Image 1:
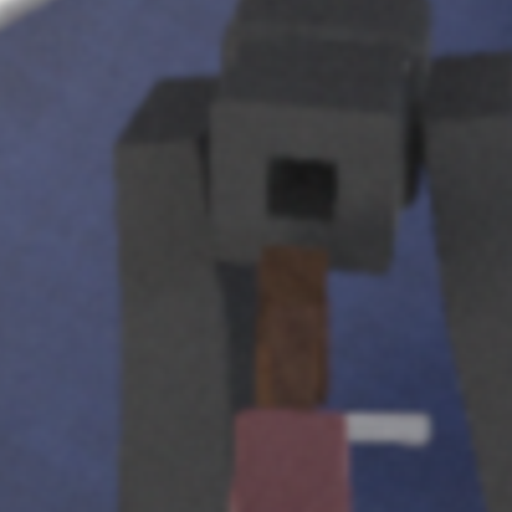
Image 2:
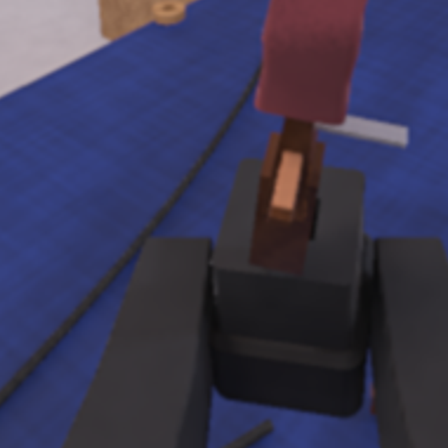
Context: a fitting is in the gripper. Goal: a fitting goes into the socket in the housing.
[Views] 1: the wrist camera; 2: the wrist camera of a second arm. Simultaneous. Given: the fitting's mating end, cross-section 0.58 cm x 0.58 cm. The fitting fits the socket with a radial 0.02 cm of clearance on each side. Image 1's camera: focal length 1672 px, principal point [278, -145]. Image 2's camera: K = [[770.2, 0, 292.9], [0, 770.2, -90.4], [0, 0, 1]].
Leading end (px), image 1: [293, 274]
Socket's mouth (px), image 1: [302, 189]
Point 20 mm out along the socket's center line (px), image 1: [264, 326]
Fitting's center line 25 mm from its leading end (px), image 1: [291, 474]
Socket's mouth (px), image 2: [292, 215]
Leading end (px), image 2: [279, 247]
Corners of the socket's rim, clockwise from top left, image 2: [271, 192], [321, 197], [314, 240], [262, 234]
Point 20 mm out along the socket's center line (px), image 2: [287, 85]
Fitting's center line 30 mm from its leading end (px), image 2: [314, 33]
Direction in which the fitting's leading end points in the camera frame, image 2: [-0.11, 0.86, 0.51]
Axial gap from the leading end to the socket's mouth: 2.9 mm
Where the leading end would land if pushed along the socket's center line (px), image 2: [280, 265]
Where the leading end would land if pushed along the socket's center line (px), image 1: [298, 255]

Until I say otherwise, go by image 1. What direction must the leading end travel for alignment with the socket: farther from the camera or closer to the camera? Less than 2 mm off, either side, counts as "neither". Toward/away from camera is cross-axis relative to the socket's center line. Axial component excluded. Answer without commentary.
Closer

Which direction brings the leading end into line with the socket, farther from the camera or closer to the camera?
Closer

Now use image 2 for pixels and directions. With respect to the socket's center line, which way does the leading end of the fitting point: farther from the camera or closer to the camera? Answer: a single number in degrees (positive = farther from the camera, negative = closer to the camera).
+2

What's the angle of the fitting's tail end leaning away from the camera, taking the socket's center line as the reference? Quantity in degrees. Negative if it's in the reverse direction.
-2
